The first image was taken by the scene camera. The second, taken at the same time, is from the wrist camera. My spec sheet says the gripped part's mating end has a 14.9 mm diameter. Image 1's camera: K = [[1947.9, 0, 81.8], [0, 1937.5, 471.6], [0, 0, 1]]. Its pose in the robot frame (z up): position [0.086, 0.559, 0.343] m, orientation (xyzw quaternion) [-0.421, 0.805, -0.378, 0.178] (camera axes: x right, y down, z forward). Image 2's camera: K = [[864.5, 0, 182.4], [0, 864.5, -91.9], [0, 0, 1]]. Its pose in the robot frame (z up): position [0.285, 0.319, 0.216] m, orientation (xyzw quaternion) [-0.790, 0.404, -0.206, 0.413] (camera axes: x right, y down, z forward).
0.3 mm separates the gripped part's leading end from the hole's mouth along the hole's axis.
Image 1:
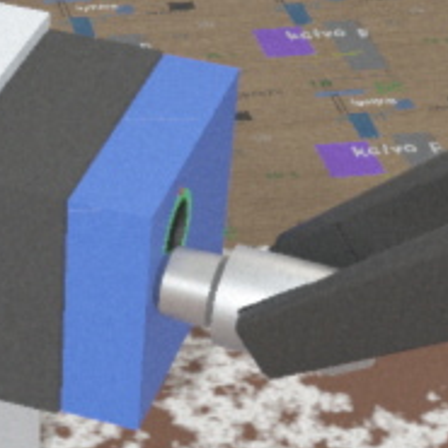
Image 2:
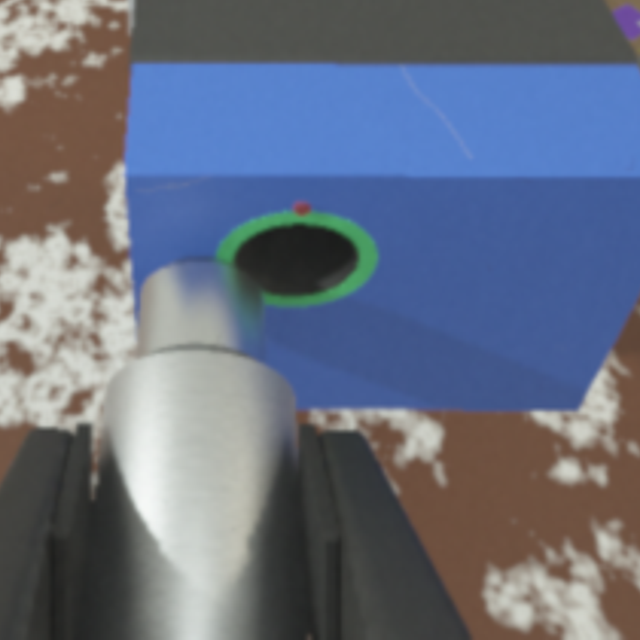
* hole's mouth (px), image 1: (176, 234)
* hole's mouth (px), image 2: (295, 261)
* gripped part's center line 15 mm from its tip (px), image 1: (232, 296)
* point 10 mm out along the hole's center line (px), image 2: (304, 343)
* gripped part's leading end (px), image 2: (202, 280)
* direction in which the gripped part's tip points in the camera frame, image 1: [-0.93, -0.26, 0.24]
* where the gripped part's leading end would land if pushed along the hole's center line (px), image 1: (159, 278)
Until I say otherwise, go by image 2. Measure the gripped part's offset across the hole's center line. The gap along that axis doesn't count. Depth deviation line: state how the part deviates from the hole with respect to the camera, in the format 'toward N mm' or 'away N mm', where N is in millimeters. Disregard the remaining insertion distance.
away 3 mm
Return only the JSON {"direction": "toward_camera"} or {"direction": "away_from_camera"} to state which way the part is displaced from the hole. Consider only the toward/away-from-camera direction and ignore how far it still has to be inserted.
{"direction": "away_from_camera"}
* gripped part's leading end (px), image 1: (160, 278)
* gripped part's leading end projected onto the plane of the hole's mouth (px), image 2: (202, 277)
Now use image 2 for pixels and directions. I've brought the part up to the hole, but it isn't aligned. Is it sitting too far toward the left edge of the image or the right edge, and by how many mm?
The left edge, 11 mm
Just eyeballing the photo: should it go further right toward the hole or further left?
It should go further right.
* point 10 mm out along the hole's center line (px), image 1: (223, 244)
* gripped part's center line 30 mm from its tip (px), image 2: (195, 575)
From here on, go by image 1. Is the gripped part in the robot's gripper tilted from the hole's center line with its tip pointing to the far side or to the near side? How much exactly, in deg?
far side, 1 degree
